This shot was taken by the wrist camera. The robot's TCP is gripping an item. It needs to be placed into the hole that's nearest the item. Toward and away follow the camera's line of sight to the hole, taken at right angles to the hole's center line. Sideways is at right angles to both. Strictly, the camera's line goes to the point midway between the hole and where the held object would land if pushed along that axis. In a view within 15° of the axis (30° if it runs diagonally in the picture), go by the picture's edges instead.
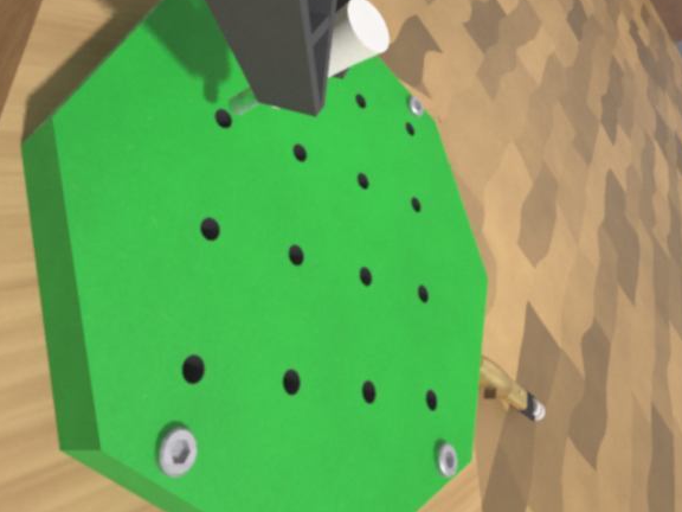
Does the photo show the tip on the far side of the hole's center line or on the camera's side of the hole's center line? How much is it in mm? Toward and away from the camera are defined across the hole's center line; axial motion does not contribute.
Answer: 3.8 mm to the camera's side
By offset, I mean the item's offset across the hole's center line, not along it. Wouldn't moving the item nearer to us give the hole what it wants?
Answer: No
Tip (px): (235, 106)
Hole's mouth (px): (223, 118)
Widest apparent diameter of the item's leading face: 19 px
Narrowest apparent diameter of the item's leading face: 14 px
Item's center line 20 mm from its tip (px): (306, 63)
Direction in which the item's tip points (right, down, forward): [-0.69, 0.37, 0.62]
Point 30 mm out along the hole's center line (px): (324, 57)
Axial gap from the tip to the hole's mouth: 8.7 mm
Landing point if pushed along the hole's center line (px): (209, 122)
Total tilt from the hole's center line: 0.0°
